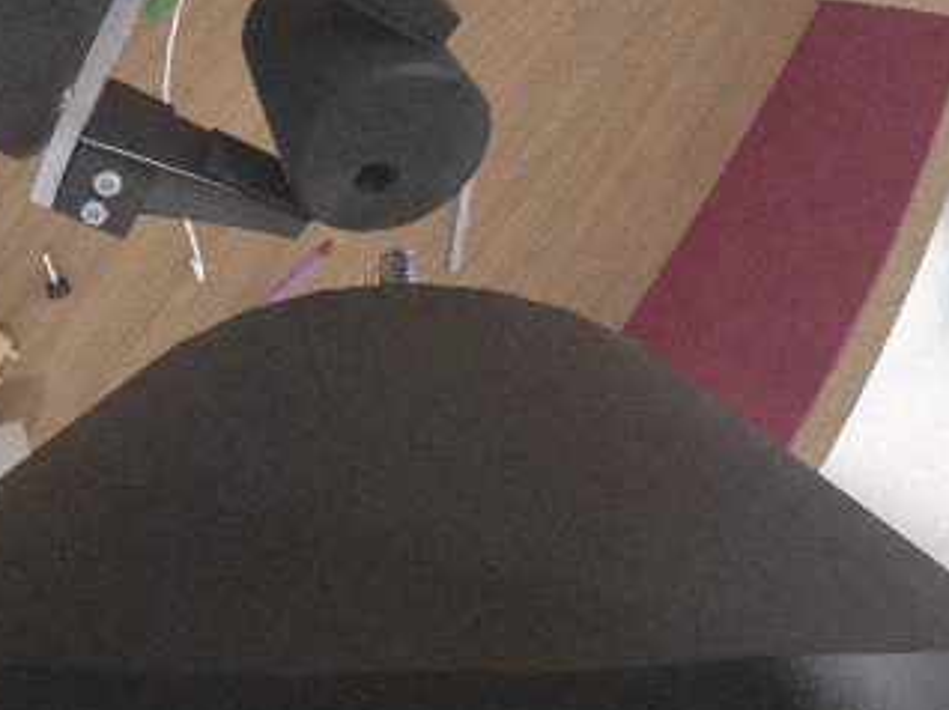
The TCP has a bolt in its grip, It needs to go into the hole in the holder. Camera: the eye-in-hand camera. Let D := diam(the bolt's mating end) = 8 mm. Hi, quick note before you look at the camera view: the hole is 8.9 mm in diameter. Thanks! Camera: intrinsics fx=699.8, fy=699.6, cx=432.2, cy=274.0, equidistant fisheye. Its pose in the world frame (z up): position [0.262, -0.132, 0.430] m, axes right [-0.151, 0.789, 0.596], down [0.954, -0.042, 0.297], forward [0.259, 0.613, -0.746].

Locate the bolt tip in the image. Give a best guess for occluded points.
x=398, y=260

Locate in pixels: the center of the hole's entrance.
x=375, y=181

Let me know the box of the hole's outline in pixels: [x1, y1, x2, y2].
[354, 164, 396, 198]

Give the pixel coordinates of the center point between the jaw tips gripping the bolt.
x=406, y=439

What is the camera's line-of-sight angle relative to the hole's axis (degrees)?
46°

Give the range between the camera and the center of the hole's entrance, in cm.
14.3 cm

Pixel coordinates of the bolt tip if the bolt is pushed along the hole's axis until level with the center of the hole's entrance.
x=373, y=208

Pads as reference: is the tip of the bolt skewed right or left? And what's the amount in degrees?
Can't tell exactly from this view: somewhere between 12° left and 19° right. I'd look again from closer, or from another side.

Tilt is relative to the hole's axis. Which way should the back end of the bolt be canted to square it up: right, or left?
It should be canted right.

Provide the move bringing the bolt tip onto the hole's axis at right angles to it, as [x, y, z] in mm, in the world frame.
[-6.3, -2.6, 3.3]

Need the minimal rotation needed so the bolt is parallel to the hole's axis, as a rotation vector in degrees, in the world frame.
[-16, -10, 8]

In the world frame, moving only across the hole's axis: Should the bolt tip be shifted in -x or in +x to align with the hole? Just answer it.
-x

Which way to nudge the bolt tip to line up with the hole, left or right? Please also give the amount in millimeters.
right, 3 mm

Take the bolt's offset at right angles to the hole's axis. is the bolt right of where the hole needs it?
no

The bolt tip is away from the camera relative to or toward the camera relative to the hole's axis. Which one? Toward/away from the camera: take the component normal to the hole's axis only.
away

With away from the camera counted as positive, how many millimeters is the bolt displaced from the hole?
7 mm

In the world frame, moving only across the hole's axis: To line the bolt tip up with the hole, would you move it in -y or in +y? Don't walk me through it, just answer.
-y

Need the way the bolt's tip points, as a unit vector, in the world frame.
[-0.59, 0.39, -0.71]
